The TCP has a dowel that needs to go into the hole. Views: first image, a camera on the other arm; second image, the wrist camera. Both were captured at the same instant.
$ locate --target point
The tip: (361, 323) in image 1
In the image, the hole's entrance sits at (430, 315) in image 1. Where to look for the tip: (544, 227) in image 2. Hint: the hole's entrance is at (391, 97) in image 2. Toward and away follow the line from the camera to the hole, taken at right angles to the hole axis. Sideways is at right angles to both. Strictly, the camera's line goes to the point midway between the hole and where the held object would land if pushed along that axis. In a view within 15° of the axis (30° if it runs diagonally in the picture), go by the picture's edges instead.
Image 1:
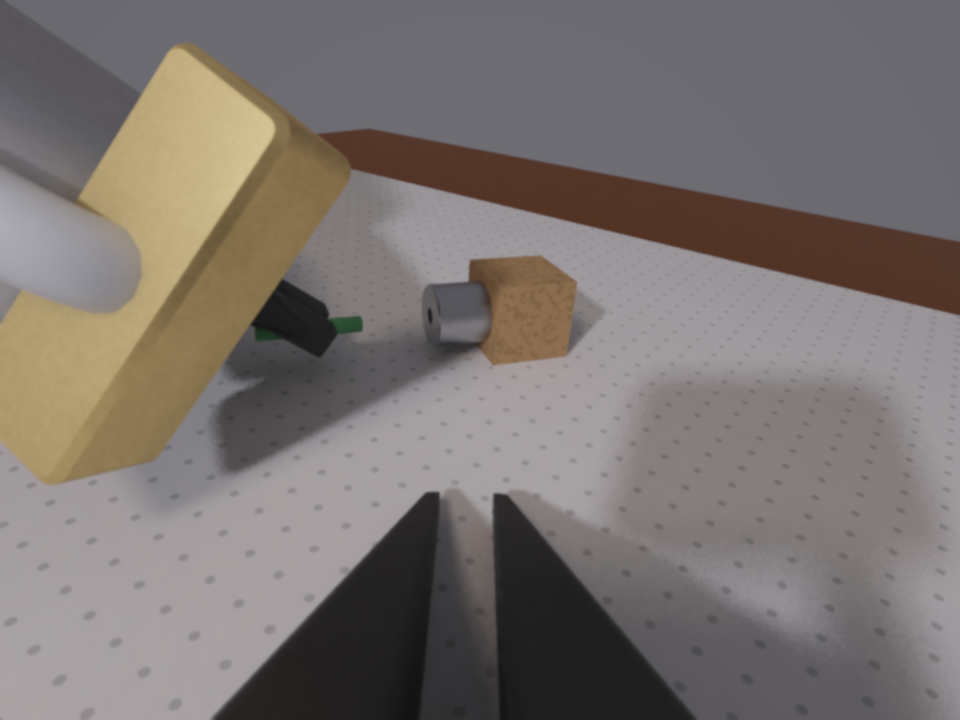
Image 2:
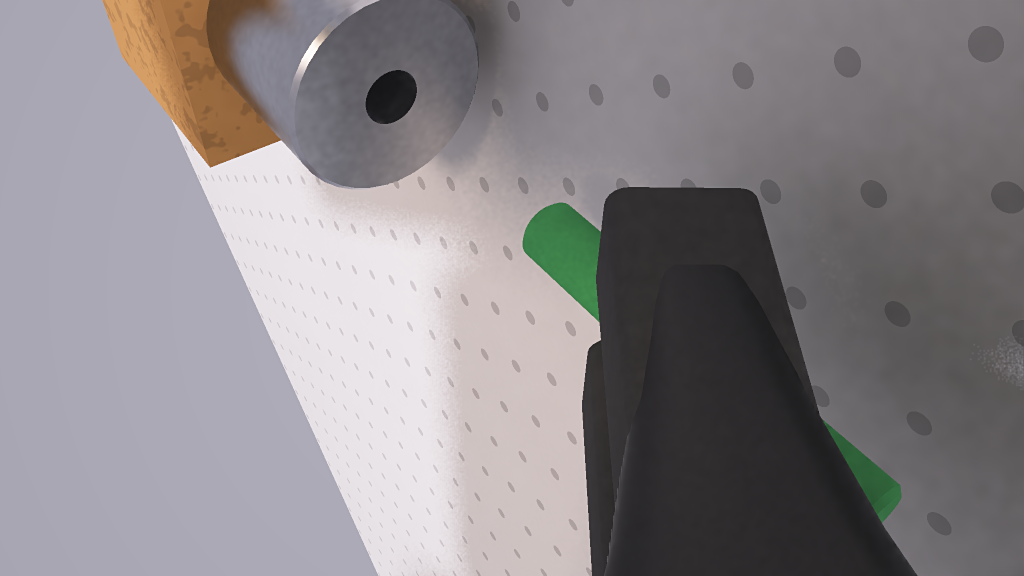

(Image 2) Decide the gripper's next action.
It's lined up and straight, so guide it straight in.
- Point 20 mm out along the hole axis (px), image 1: (362, 321)
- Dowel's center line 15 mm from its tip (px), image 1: (307, 328)
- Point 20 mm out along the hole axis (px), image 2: (536, 227)
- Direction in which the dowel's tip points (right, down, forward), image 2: [-0.60, -0.59, 0.54]
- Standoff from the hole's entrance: 20 mm
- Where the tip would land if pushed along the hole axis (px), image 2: (397, 95)
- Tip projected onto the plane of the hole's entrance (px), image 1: (430, 317)
